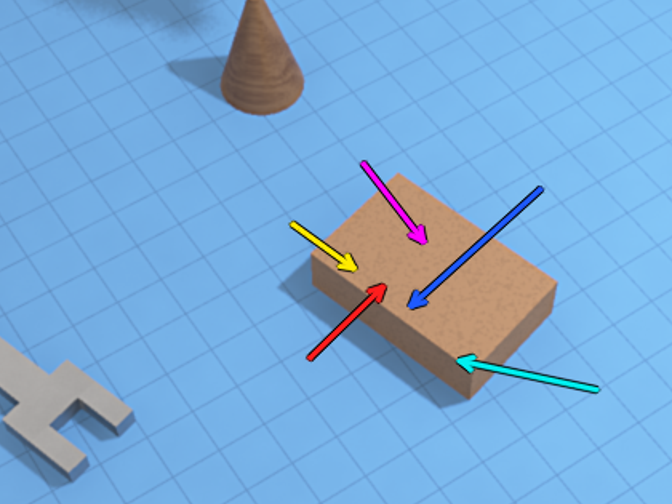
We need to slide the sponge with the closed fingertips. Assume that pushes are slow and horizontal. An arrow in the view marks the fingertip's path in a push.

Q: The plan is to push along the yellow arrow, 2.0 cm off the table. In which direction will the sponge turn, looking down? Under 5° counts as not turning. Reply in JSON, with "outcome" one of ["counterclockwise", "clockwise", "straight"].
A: {"outcome": "counterclockwise"}
